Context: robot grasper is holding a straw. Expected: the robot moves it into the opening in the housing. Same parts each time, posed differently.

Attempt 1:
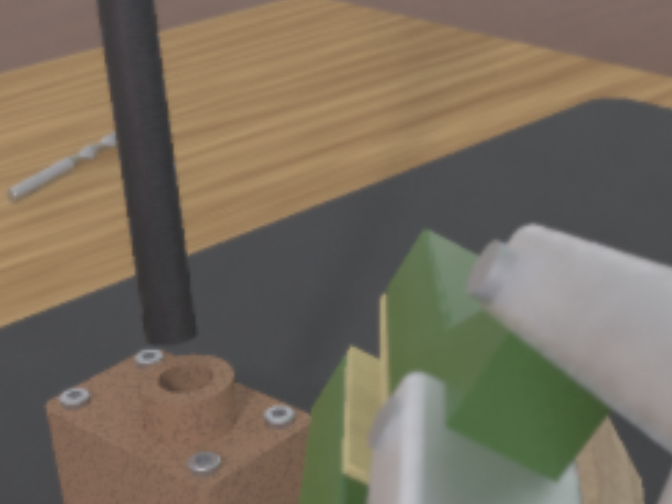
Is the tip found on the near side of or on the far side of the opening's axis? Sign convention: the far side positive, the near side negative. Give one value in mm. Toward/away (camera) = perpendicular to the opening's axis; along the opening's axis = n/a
6.0
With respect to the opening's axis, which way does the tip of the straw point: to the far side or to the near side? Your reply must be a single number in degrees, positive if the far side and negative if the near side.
-7
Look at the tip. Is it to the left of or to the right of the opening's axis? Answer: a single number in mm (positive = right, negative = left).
-1.8
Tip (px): (171, 336)
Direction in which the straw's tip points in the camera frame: [0.10, 0.93, 0.34]

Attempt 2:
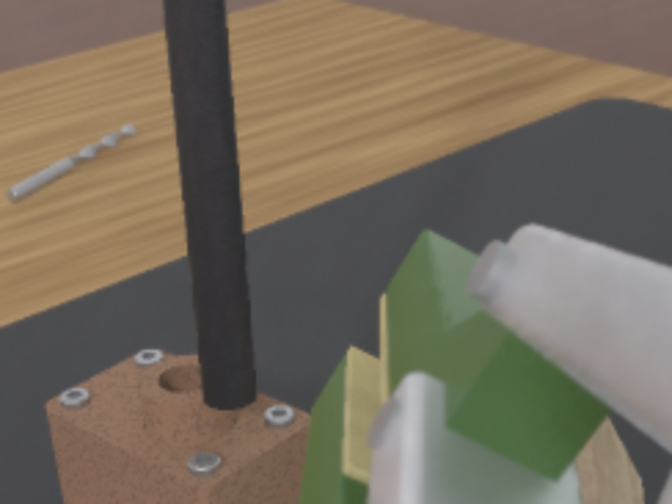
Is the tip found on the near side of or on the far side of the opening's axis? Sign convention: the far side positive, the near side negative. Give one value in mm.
-10.9
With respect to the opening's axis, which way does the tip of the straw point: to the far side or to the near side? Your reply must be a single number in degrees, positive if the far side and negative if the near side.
-2
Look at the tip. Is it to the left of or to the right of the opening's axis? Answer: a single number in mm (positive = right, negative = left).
8.1
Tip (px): (230, 396)
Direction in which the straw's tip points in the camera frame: [0.07, 0.90, 0.43]

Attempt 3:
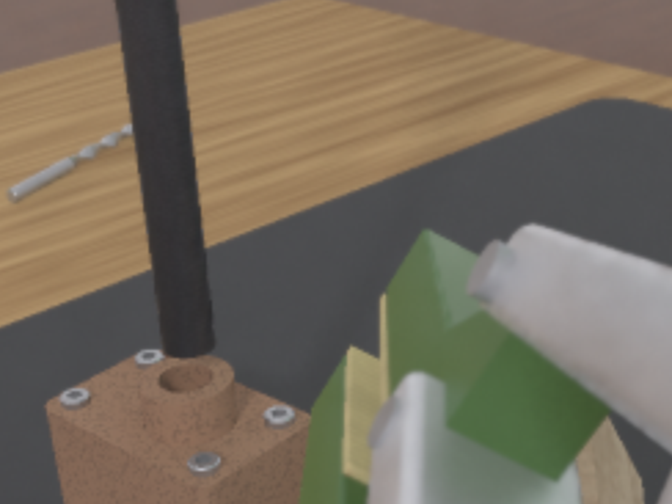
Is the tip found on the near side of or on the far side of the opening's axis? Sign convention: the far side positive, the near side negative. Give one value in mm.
-1.6
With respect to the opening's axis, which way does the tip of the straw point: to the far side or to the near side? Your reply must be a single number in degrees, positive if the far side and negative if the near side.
0
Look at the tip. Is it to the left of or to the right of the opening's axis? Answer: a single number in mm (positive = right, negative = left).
1.5
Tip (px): (189, 345)
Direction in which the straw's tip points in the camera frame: [0.08, 0.88, 0.46]

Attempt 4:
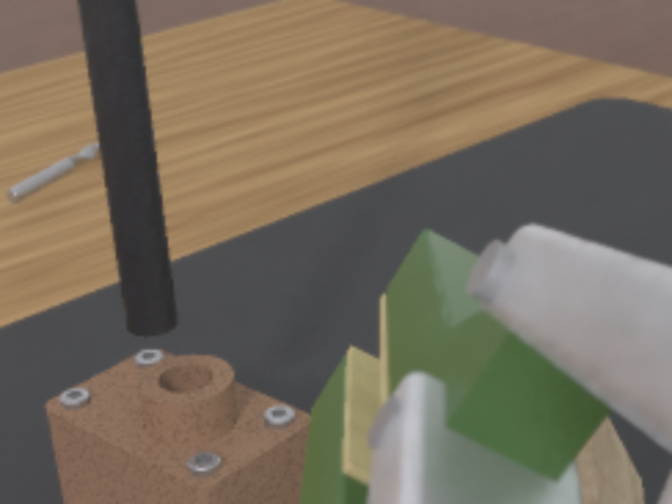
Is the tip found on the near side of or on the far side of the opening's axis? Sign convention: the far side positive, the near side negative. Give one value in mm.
9.9
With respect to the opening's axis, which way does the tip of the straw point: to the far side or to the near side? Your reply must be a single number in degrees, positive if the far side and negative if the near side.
0
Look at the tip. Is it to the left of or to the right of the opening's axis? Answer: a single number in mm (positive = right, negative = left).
-5.2
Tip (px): (152, 324)
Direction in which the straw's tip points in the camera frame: [0.08, 0.88, 0.46]

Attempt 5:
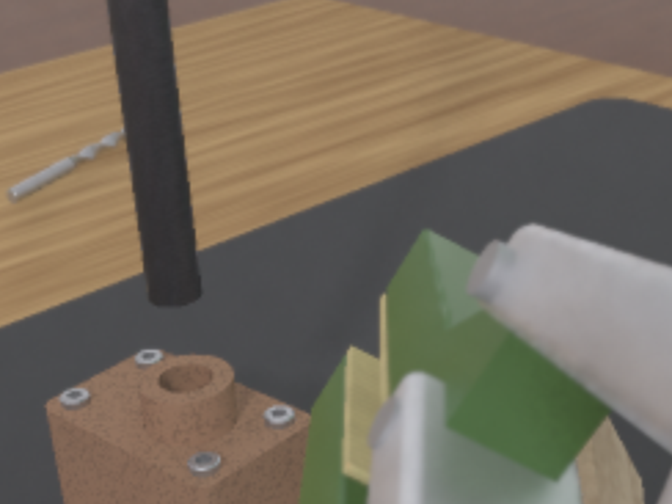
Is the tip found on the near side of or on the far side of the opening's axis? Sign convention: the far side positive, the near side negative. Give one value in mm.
0.0
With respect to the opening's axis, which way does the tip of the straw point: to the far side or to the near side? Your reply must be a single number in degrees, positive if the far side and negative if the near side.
0
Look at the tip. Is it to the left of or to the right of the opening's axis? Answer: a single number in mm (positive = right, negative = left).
0.0
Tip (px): (175, 295)
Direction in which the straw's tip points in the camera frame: [0.08, 0.88, 0.46]

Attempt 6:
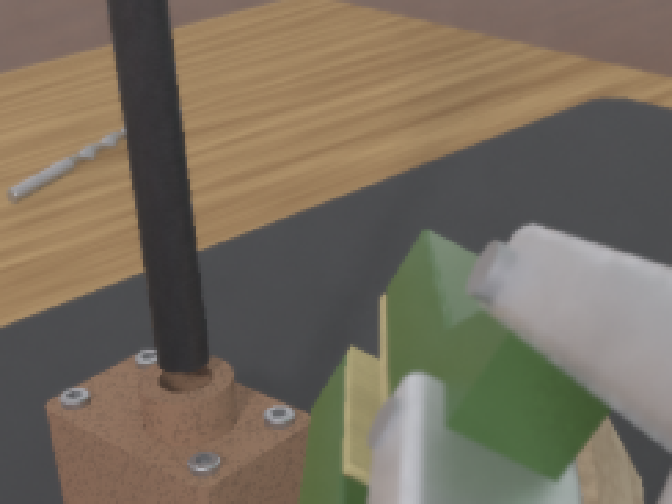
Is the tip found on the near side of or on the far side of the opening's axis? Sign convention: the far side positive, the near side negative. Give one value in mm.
0.0
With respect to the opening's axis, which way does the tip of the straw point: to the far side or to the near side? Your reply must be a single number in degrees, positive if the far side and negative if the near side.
0
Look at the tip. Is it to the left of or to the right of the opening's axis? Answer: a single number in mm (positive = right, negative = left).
0.1
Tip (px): (183, 360)
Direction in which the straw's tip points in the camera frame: [0.08, 0.88, 0.46]
